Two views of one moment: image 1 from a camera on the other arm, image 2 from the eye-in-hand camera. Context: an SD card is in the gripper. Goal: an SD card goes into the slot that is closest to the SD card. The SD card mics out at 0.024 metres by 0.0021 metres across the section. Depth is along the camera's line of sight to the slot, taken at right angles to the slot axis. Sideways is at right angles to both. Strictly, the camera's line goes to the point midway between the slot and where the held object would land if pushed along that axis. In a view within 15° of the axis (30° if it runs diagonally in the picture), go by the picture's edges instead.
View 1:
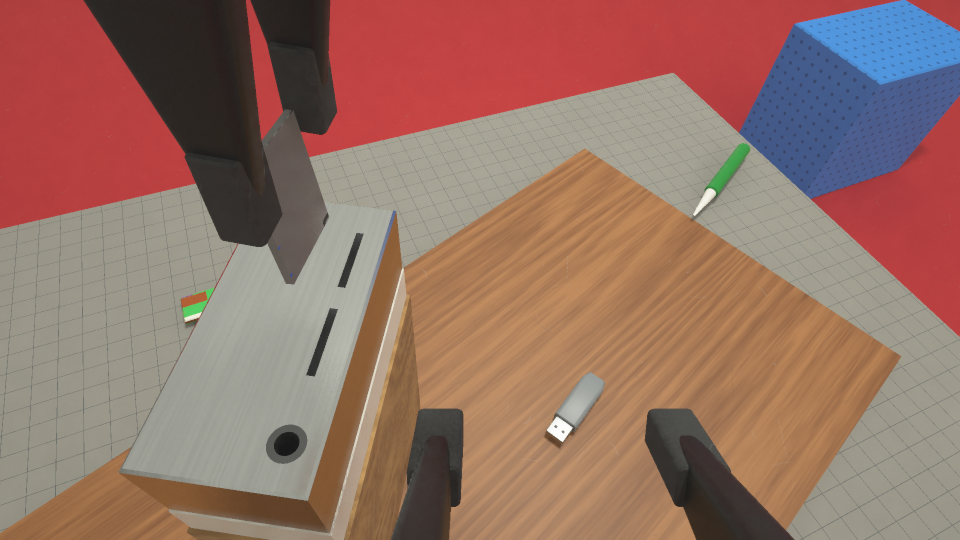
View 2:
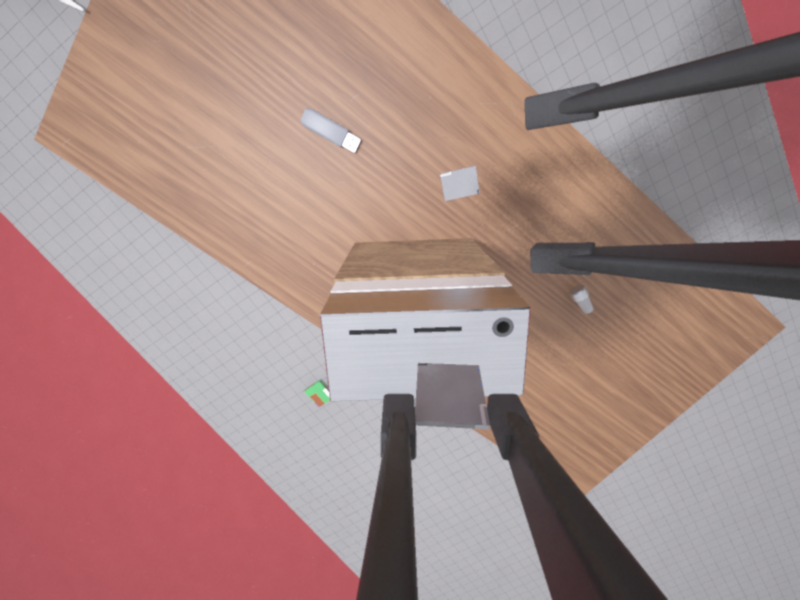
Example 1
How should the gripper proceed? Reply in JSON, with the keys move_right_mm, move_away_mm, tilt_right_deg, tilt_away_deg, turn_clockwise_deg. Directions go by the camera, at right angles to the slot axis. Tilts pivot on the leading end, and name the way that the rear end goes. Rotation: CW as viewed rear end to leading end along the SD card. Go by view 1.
{"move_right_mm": -4.0, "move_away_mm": 2.2, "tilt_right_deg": 3, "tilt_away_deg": -8, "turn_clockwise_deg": -2}
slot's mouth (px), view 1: (322, 340)
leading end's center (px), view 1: (309, 249)
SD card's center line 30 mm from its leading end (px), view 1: (269, 147)
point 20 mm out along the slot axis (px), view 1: (310, 304)
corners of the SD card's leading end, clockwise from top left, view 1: (322, 217), (329, 217), (294, 285), (286, 284)
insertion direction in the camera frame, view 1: [-0.05, 0.61, 0.79]
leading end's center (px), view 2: (448, 365)
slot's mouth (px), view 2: (437, 329)
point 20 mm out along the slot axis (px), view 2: (441, 347)
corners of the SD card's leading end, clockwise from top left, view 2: (417, 362), (479, 364), (478, 369), (417, 366)
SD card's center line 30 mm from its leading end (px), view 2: (451, 421)
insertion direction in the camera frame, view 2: [0.00, -0.34, 0.94]
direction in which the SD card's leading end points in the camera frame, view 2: [0.08, -0.44, 0.89]
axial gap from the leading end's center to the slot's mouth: 45.3 mm
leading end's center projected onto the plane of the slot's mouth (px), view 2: (437, 321)
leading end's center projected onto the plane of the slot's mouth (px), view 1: (337, 342)

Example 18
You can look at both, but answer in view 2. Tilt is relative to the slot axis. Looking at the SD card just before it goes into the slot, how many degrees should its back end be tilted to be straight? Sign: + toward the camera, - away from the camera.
+5.6°

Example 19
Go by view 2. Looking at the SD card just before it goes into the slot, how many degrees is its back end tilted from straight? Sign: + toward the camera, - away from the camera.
-5.6°

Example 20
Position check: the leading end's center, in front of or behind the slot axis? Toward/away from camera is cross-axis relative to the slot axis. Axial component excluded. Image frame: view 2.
in front
